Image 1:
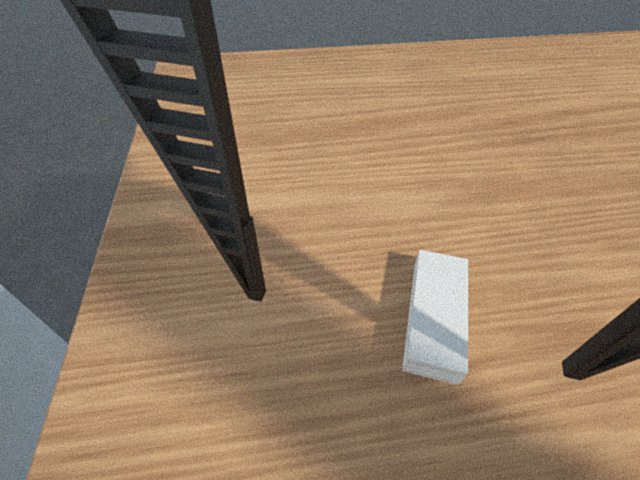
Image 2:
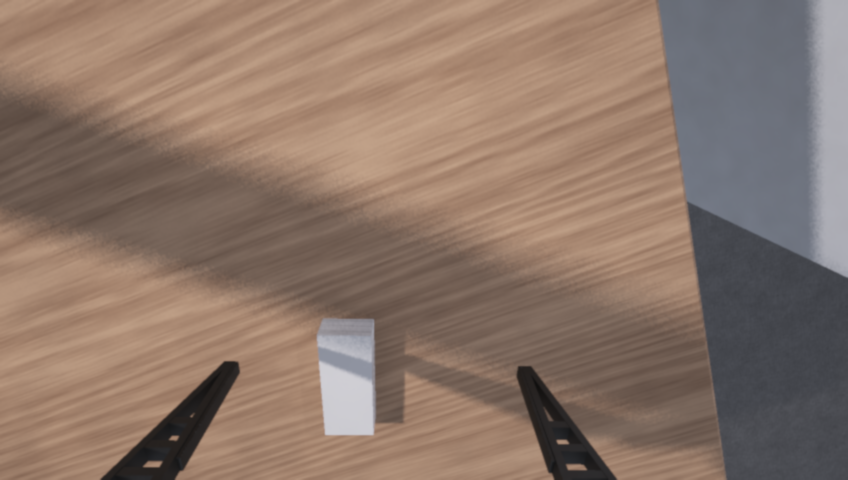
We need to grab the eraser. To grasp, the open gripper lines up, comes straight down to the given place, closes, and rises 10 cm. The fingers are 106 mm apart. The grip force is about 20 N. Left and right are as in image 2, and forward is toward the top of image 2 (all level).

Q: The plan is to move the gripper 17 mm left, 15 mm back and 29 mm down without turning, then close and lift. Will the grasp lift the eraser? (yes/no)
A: yes
